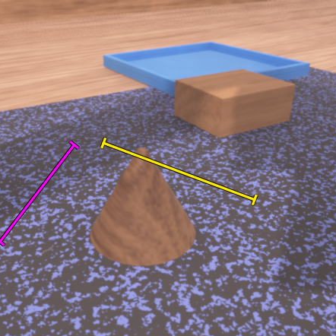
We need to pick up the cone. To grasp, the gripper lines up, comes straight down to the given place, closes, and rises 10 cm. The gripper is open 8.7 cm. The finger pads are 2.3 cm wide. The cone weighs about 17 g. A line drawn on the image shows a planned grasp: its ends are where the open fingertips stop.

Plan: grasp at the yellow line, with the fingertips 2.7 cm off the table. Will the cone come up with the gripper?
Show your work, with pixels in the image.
Open fingertips: [103, 143] and [254, 199]
Way in: clear.
The fingers overlap it by 0.7 cm from their tips.
They meet a corner or a slope.
That's too steep for friction to hold.
Answer: No
